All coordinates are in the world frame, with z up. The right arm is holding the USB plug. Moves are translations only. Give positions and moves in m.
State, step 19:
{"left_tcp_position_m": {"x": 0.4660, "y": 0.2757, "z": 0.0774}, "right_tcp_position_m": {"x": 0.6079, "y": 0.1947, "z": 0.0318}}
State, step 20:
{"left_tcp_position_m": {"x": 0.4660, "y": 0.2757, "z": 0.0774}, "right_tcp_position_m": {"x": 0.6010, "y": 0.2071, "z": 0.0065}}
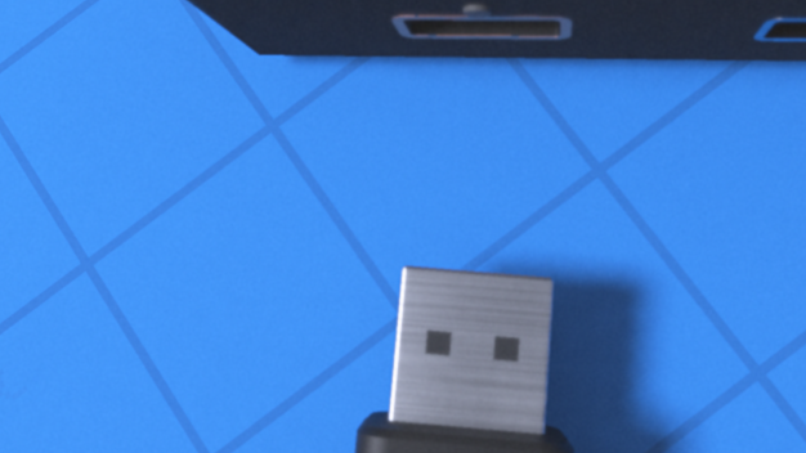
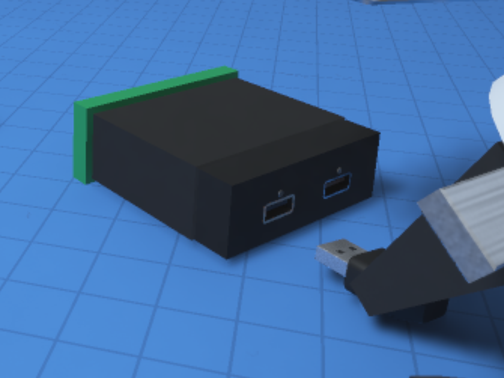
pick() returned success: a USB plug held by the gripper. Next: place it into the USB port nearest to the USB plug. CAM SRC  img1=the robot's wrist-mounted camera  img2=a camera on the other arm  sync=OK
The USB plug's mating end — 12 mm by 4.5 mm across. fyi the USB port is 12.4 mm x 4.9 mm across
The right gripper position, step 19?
{"x": 0.6079, "y": 0.1947, "z": 0.0318}
